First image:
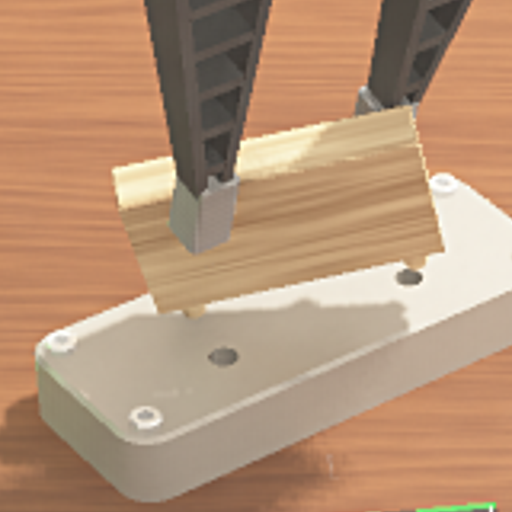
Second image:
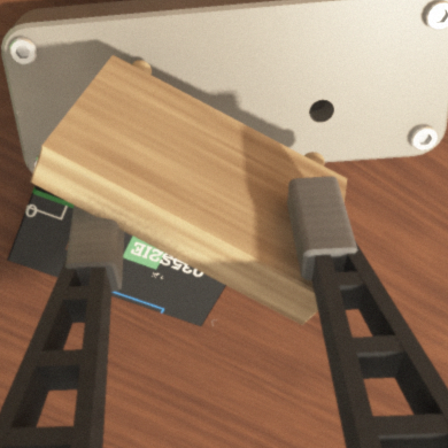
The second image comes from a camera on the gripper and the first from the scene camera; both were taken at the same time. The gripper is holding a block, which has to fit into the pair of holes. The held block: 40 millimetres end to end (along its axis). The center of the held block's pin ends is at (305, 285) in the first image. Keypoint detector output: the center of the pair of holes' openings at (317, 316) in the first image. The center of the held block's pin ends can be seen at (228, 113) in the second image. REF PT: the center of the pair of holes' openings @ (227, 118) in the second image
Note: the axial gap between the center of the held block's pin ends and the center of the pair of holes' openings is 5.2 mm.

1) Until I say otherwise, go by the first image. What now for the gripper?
Swing the block's tail end 9.4° right and 18.2° away from the camera, pivoting on its leading end. Turn it 28.6° counterclockwise, as seen from its tail end. Shift the block 2.0 mm right and 2.6 mm towards the camera. Then guide it straight in.
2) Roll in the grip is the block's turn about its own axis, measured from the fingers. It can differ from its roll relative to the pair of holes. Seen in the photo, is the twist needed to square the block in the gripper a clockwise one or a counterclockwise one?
It's a counterclockwise twist.
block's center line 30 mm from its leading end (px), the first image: (275, 189)
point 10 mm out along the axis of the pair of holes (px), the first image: (316, 273)
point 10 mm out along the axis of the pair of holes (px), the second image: (231, 136)
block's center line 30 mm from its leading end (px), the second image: (191, 202)
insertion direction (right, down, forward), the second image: [0.03, -0.47, 0.88]
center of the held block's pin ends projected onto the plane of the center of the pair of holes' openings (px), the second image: (226, 104)
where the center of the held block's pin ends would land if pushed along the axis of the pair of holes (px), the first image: (306, 308)
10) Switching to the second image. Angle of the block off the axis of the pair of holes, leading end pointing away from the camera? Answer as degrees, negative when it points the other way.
-6.6
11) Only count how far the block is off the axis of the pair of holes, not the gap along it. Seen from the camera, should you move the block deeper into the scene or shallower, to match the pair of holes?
Deeper
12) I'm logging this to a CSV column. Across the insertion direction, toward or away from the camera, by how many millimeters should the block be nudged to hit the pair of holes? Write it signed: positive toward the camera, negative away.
-3.3
